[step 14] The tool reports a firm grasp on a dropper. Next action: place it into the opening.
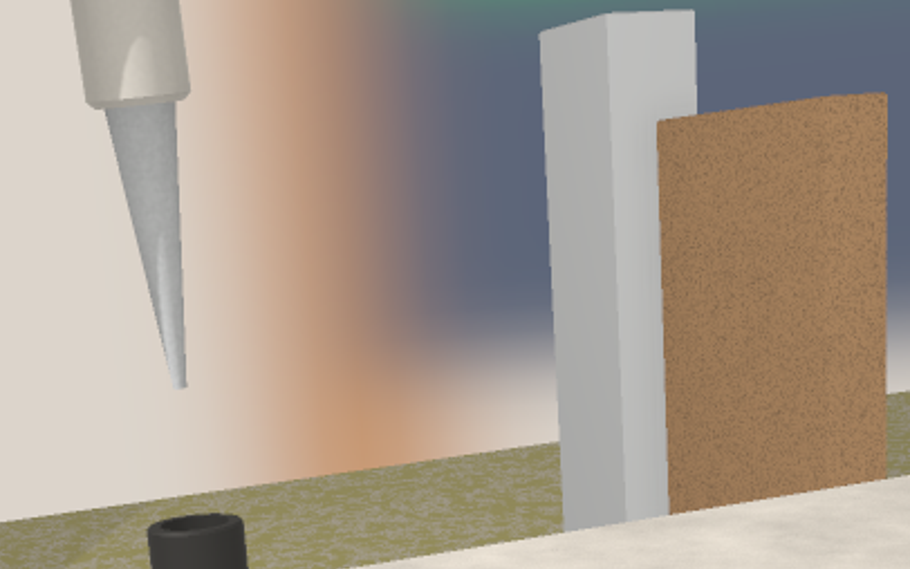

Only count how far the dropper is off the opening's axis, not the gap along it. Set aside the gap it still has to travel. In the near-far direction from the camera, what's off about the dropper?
It's too far from the camera.
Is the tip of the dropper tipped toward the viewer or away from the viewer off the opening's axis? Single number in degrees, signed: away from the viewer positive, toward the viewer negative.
5
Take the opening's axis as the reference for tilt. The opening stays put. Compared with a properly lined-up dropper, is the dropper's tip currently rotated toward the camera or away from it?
The tip is rotated 5° away from the camera.
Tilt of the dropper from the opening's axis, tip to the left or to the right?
right
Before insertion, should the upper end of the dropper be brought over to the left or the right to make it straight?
right
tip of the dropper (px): (180, 387)
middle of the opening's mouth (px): (194, 522)
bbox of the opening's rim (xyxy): [159, 515, 229, 530]
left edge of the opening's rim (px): (159, 526)
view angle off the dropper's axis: 79°
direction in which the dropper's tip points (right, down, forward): [0.10, 0.94, 0.33]
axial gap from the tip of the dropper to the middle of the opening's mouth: 19 mm
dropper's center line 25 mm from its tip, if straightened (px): (160, 205)
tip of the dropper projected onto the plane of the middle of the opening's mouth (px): (194, 518)
